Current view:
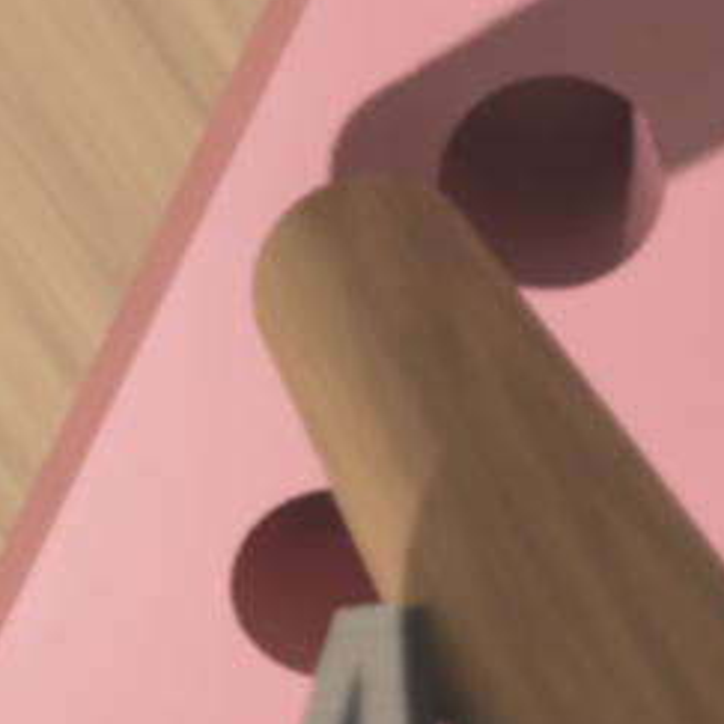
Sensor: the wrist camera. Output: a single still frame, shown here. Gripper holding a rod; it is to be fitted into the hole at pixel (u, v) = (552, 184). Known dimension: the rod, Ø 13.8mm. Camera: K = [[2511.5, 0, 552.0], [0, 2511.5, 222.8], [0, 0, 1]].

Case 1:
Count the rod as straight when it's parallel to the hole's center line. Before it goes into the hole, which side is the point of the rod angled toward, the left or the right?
It's angled toward the left.
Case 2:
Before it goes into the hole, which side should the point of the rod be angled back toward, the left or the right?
It should be angled back toward the right.
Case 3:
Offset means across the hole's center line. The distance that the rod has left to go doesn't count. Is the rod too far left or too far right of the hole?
left
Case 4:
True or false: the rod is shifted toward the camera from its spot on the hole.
False
